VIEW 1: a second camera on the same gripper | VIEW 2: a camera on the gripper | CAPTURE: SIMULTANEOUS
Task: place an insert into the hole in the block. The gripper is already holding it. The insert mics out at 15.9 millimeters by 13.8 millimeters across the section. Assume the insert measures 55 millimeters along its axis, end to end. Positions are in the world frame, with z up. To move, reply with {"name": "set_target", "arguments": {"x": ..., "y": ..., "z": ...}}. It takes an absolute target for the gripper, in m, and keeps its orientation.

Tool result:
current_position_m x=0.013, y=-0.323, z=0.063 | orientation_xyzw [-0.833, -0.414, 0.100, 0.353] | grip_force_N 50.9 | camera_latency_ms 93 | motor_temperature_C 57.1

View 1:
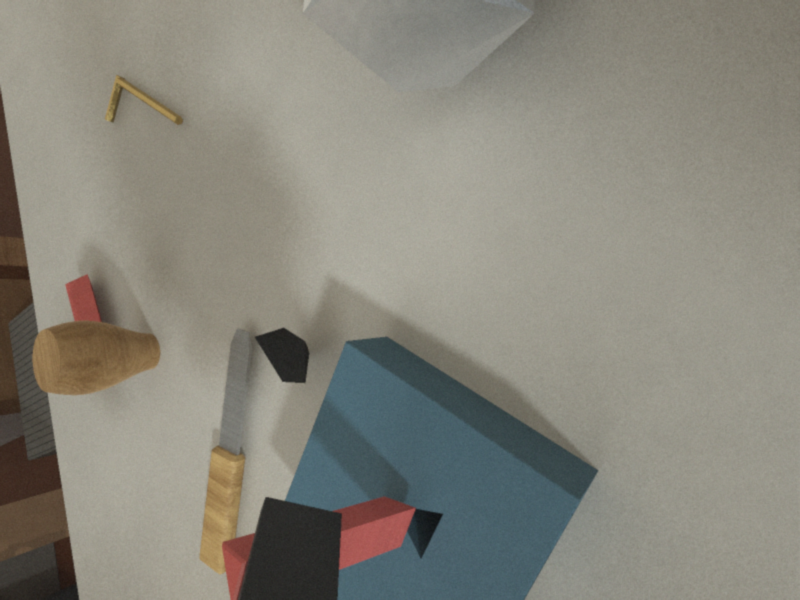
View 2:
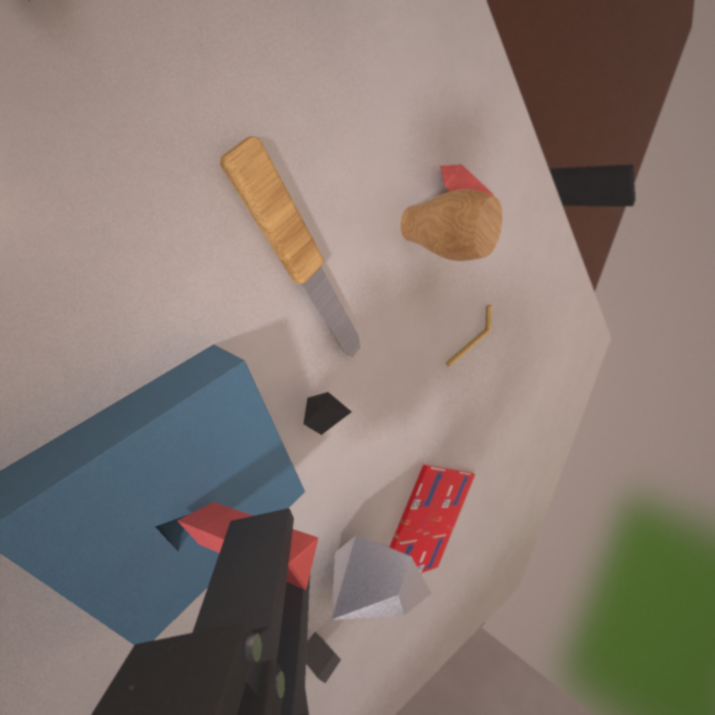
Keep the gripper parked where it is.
{"name": "set_target", "arguments": {"x": 0.013, "y": -0.323, "z": 0.063}}
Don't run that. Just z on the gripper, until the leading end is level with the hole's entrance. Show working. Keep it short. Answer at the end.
Now at x=0.013, y=-0.323, z=0.063
Move by x=0.000, y=0.000, z=-0.002
x: 0.013 + 0.000 = 0.013
y: -0.323 + 0.000 = -0.323
z: 0.063 - 0.002 = 0.061
=> {"name": "set_target", "arguments": {"x": 0.013, "y": -0.323, "z": 0.061}}
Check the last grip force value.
50.9 N
